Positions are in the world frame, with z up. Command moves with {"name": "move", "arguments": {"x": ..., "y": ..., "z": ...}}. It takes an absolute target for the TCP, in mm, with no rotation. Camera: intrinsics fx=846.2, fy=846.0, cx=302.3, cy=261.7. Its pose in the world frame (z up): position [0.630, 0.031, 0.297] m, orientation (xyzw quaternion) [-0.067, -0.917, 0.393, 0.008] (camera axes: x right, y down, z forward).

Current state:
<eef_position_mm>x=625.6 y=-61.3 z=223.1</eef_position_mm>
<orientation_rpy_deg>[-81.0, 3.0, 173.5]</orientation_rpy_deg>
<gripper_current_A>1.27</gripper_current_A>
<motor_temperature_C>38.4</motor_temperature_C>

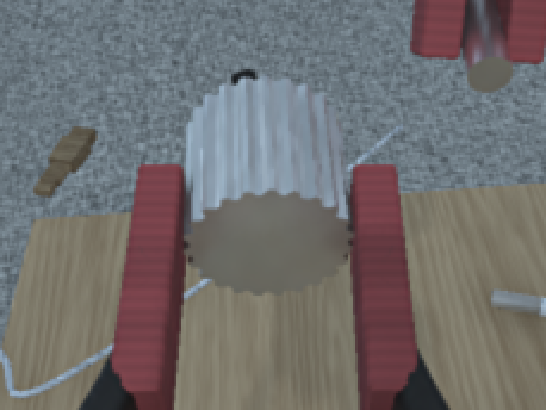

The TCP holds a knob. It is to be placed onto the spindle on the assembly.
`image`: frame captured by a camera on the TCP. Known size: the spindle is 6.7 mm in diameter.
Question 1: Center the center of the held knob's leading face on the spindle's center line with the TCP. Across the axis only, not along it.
{"name": "move", "arguments": {"x": 592.7, "y": -56.4, "z": 228.8}}
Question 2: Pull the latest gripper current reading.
1.27 A
